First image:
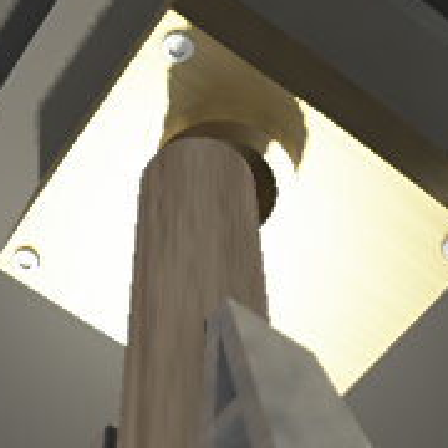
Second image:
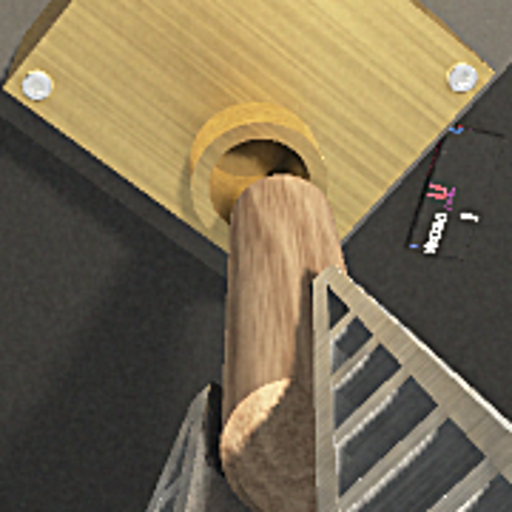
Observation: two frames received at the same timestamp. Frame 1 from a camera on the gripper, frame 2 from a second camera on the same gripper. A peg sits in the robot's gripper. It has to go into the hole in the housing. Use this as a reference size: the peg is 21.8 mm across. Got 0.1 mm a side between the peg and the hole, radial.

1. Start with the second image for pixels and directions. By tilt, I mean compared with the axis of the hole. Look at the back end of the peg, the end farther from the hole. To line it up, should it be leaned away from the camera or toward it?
Away
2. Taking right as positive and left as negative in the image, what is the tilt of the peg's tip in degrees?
4°
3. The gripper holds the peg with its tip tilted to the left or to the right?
The tip is tilted to the right.
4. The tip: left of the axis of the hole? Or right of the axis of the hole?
right
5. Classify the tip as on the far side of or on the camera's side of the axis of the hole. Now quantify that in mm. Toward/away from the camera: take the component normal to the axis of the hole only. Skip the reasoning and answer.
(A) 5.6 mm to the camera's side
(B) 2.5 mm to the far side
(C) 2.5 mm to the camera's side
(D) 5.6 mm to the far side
D
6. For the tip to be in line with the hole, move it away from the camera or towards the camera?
towards
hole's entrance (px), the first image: (222, 191)
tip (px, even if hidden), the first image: (196, 185)
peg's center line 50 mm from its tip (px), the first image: (199, 341)
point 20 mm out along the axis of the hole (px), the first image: (215, 235)
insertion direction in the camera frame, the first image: [0.09, -0.61, 0.79]
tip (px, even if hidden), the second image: (281, 221)
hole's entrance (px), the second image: (259, 186)
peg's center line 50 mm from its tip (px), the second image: (291, 323)
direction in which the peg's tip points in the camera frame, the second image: [0.06, -0.22, 0.97]
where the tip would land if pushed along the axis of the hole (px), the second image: (277, 206)
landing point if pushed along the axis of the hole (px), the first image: (200, 169)
